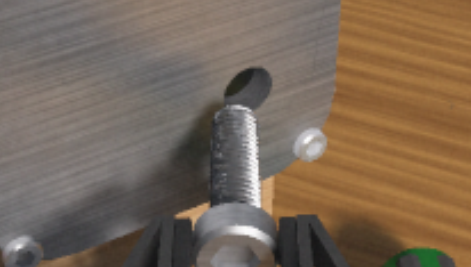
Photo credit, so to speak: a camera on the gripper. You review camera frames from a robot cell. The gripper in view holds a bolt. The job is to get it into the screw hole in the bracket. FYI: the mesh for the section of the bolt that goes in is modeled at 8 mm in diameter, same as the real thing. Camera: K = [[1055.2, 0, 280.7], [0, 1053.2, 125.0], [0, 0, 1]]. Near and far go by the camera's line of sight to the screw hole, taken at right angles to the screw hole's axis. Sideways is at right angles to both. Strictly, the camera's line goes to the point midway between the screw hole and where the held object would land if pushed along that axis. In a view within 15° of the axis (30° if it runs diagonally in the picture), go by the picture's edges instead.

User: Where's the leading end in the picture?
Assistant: [235, 123]
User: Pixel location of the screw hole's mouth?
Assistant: [248, 91]
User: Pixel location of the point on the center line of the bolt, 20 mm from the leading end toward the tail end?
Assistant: [235, 205]
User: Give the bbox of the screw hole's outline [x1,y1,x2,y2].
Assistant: [223, 66, 271, 114]
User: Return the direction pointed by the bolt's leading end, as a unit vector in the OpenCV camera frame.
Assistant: [-0.04, -0.61, 0.79]
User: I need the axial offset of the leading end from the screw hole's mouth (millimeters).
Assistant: 6.7
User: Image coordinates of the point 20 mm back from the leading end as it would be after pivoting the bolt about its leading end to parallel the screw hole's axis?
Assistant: [301, 194]
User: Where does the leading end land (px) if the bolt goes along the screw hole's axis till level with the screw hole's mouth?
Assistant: [215, 101]
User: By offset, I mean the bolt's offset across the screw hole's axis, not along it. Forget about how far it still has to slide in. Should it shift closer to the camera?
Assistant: No
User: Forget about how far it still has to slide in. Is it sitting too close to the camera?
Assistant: Yes
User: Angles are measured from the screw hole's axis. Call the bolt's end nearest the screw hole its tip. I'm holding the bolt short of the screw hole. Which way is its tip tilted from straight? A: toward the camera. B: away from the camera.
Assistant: B
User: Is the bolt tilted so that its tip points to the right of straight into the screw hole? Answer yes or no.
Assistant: yes
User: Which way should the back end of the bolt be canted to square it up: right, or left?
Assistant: It should be canted right.
